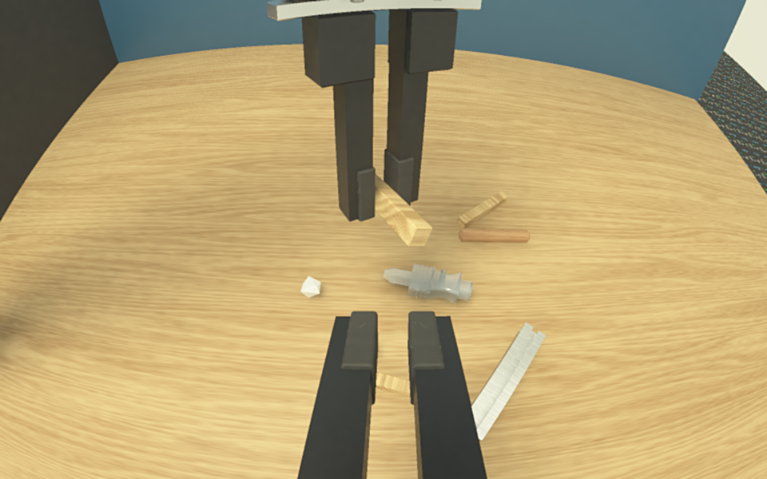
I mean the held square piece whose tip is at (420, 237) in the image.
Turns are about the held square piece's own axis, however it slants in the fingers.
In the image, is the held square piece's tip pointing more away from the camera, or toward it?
Toward
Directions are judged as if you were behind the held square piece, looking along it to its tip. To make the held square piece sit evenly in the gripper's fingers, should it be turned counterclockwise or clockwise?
Clockwise
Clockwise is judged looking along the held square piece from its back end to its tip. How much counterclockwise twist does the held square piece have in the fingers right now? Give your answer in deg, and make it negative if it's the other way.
22
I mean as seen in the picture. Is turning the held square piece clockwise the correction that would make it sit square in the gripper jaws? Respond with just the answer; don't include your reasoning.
No
